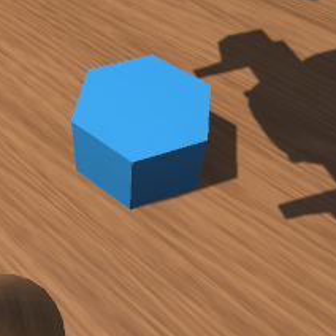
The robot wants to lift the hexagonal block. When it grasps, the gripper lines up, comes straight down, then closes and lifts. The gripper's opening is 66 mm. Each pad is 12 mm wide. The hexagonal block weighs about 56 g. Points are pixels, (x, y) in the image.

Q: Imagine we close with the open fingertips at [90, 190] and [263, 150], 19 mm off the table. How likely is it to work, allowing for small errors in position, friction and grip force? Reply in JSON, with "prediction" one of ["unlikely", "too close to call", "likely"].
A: {"prediction": "too close to call"}
